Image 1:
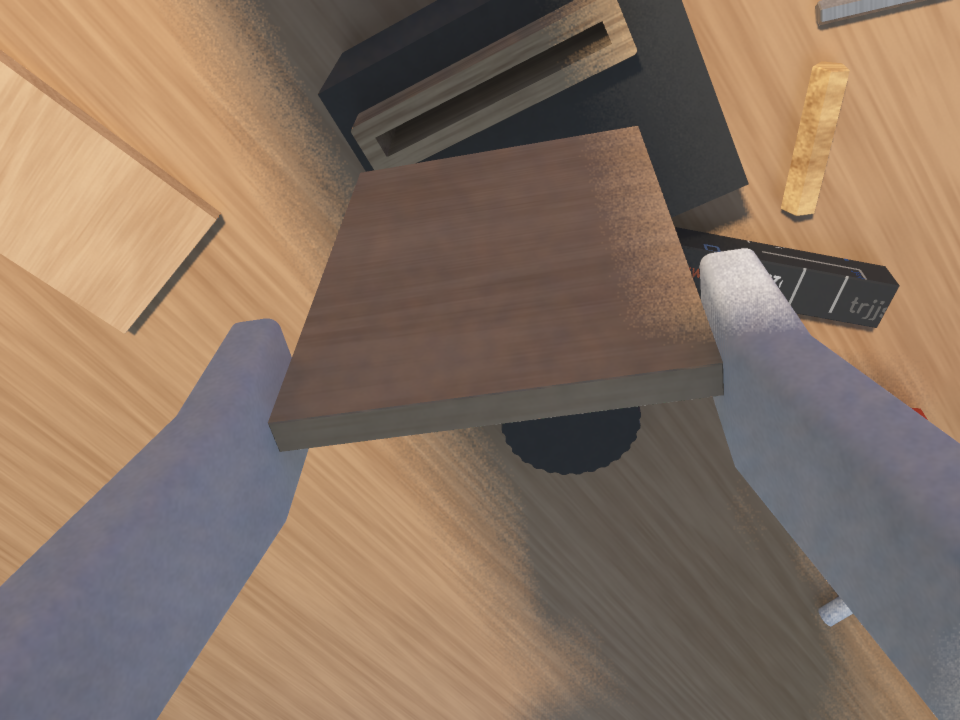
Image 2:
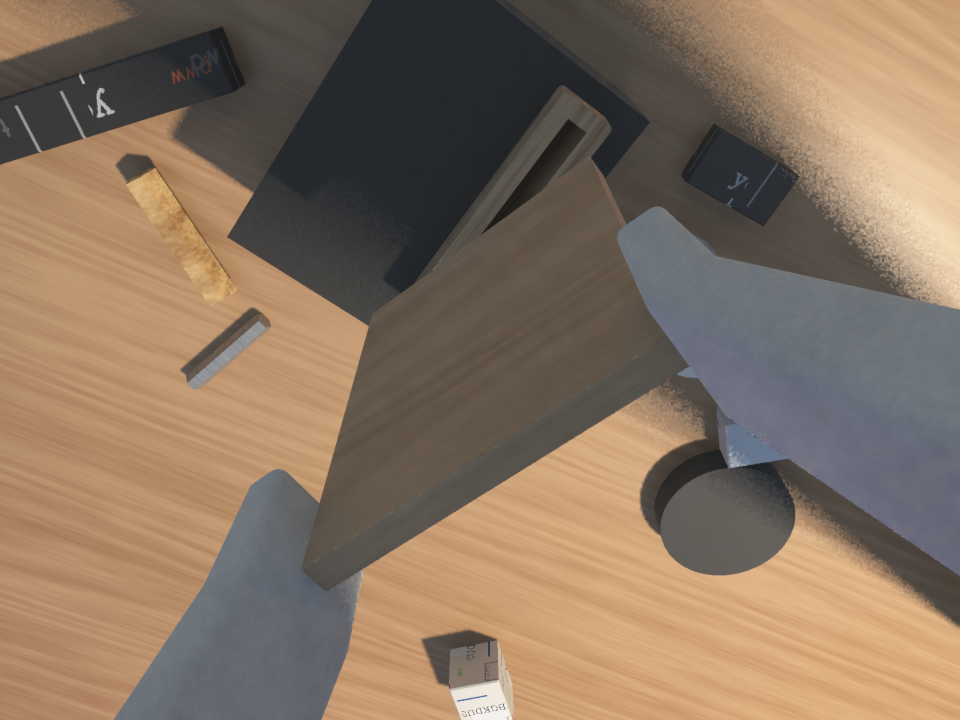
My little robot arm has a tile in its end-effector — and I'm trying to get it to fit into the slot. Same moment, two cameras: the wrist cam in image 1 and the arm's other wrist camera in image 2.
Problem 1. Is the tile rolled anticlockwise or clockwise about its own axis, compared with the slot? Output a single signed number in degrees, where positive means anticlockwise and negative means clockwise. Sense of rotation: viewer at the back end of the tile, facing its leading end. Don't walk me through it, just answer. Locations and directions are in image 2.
-17
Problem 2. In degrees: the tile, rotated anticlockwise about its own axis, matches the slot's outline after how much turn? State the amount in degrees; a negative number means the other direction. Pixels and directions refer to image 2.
17
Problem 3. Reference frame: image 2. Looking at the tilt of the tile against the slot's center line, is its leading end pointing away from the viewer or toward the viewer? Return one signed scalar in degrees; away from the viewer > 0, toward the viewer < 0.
0
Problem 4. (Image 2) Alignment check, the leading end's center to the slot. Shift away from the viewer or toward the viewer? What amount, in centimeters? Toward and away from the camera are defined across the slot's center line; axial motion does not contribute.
0.46 cm away
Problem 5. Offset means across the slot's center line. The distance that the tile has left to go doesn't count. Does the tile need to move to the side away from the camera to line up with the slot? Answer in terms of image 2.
Yes
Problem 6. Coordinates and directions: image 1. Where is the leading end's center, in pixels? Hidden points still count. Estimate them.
(498, 160)
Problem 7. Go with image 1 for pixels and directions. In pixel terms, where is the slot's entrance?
(489, 92)
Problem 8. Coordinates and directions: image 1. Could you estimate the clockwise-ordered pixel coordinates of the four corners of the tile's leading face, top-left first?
(360, 172), (637, 125), (639, 149), (366, 194)
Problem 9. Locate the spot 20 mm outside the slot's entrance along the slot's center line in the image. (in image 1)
(487, 118)
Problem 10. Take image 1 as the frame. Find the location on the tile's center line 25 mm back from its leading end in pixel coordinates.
(496, 205)
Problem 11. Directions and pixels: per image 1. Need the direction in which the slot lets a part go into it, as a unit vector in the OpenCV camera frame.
[0.03, -0.57, 0.82]
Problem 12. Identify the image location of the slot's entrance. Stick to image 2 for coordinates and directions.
(502, 224)
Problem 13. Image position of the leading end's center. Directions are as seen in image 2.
(483, 247)
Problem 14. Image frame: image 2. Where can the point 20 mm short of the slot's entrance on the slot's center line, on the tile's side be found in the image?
(504, 249)
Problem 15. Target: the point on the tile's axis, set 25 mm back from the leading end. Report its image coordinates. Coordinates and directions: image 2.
(483, 287)
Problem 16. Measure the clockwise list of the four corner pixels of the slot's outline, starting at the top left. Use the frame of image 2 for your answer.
(568, 118), (586, 132), (443, 319), (425, 307)
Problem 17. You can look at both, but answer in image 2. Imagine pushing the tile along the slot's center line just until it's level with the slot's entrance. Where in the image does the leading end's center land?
(482, 209)
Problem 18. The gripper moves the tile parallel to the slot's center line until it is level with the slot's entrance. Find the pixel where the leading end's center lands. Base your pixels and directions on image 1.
(500, 116)
